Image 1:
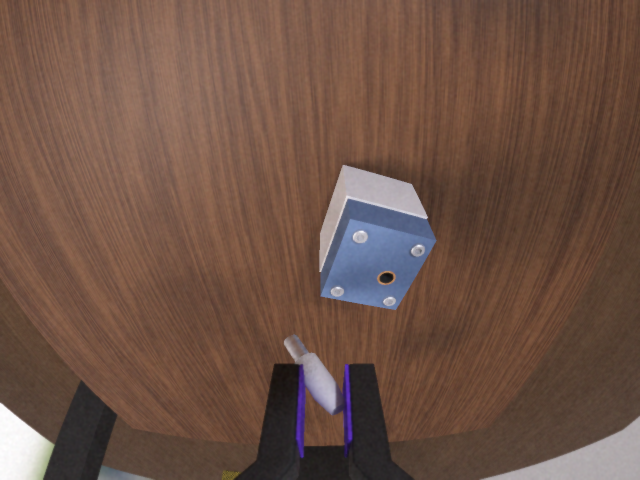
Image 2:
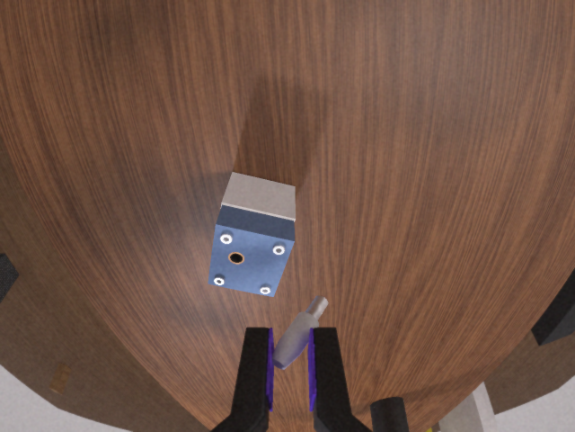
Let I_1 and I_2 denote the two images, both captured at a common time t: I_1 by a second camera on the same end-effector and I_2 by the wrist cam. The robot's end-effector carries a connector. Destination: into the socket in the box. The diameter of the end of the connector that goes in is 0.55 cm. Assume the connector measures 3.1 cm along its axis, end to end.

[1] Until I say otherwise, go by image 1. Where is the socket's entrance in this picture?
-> [386, 277]

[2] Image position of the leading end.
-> [289, 338]

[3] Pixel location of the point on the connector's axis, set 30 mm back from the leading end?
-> [336, 406]

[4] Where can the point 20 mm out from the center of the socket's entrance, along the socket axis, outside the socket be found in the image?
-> [394, 316]

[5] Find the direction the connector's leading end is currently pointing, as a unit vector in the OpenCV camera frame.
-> [-0.51, -0.51, 0.69]

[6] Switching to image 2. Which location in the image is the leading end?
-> [322, 299]

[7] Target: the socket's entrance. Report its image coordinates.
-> [236, 258]

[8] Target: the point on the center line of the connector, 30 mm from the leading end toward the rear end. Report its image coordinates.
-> [279, 361]

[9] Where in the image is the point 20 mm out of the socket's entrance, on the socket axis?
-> [229, 292]

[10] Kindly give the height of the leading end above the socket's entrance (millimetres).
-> 26.4 mm

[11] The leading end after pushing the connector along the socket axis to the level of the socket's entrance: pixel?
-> [318, 251]

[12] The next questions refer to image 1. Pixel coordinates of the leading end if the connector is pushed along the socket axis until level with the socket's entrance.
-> [294, 285]

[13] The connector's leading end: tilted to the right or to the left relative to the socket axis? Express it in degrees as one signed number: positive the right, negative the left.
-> -30.9

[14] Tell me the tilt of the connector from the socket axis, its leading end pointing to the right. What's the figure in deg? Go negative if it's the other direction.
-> -30.9

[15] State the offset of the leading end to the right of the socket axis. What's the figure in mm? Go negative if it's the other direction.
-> -36.5

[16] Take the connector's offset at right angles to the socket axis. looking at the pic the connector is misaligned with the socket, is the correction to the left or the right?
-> to the right

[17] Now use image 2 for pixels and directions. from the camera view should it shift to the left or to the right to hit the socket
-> to the left

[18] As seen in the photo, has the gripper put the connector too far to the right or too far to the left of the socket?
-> It has put it too far to the right.
